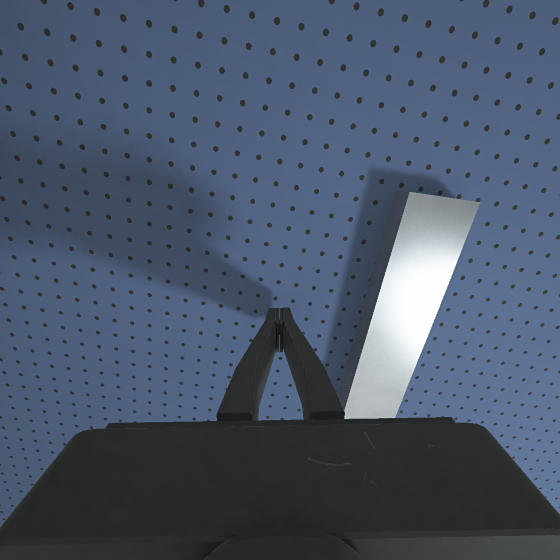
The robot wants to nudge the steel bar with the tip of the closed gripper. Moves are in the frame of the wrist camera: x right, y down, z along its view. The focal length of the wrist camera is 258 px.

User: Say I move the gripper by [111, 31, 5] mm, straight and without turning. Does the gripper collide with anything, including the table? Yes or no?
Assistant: Yes

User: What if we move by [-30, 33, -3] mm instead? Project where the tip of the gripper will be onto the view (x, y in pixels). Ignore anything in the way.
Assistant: [238, 368]
